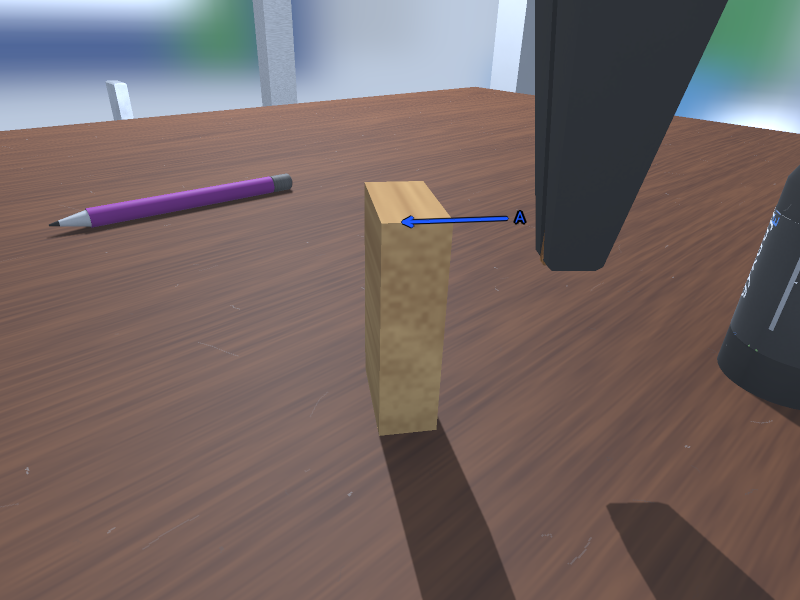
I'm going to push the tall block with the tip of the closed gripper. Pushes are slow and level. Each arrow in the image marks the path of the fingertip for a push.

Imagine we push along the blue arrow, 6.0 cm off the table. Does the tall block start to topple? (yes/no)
yes
